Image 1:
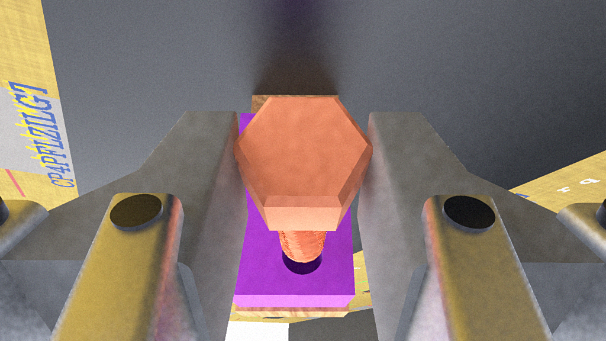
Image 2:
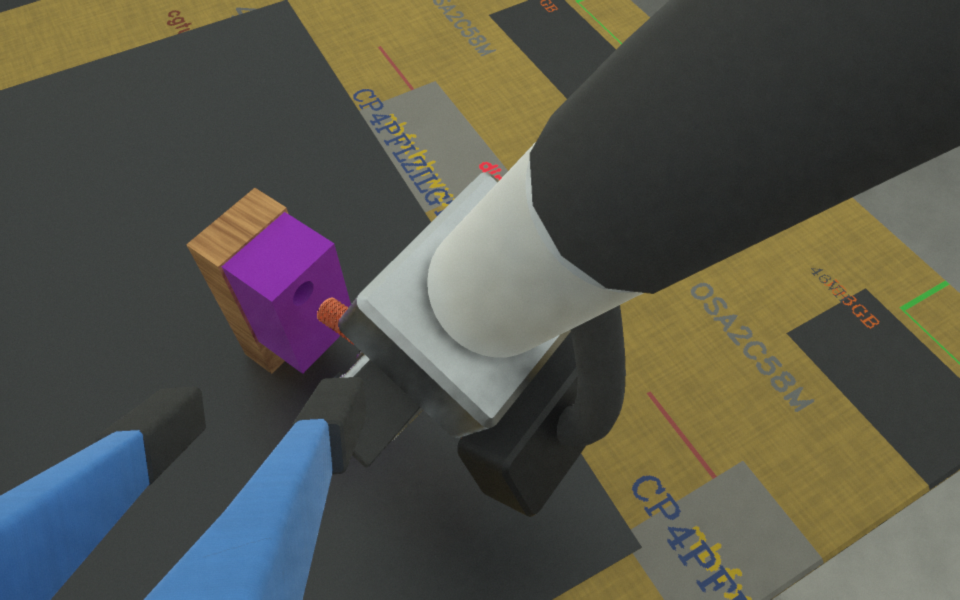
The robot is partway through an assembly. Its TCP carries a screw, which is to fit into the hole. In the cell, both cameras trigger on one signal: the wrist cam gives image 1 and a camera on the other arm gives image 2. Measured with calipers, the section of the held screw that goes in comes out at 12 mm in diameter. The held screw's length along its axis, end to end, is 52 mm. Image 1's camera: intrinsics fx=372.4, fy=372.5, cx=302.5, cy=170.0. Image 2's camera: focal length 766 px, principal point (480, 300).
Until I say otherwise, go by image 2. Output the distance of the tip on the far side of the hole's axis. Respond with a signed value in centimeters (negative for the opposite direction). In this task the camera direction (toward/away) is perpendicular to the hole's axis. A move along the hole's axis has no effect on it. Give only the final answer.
0.01
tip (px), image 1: (302, 241)
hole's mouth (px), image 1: (302, 253)
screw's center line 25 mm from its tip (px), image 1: (302, 208)
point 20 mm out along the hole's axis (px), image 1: (302, 234)
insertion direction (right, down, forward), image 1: [0.00, 0.44, 0.90]
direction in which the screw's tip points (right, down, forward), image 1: [0.00, 0.44, 0.90]
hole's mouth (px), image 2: (303, 293)
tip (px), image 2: (325, 308)
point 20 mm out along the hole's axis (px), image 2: (337, 316)
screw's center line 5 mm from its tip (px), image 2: (334, 314)
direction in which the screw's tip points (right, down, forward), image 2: [-0.80, -0.49, 0.34]
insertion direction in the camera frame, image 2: [-0.80, -0.49, 0.34]
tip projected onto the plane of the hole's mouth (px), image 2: (303, 293)
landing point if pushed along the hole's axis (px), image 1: (302, 253)
